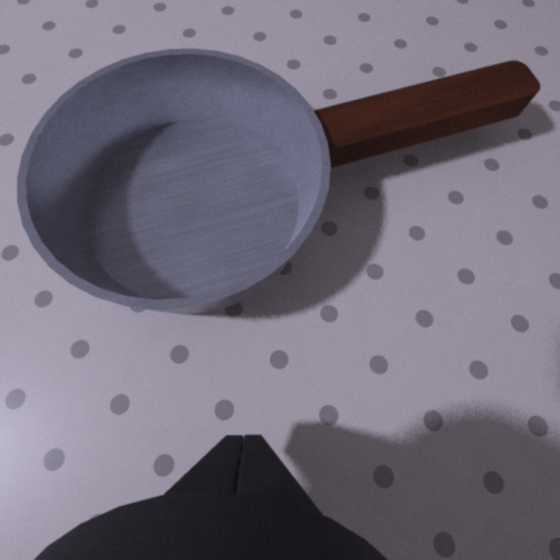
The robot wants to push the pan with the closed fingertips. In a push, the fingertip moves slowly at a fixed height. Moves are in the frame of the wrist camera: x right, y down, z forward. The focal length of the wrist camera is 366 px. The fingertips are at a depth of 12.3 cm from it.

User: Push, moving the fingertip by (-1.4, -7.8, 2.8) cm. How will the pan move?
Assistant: It slides along with almost no turn.
